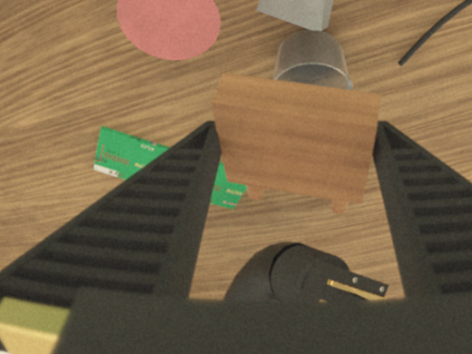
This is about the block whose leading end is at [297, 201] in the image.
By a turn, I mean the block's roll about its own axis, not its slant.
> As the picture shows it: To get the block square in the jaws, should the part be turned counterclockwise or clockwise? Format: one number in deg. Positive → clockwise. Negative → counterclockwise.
-11
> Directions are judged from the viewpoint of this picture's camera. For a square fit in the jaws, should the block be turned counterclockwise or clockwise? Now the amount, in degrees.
11 degrees counterclockwise
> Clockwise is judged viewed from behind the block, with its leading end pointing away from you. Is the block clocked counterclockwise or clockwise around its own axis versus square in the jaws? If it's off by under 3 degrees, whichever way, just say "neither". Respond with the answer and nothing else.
clockwise
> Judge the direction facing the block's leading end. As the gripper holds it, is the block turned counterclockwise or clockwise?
counterclockwise
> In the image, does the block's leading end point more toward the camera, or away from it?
away
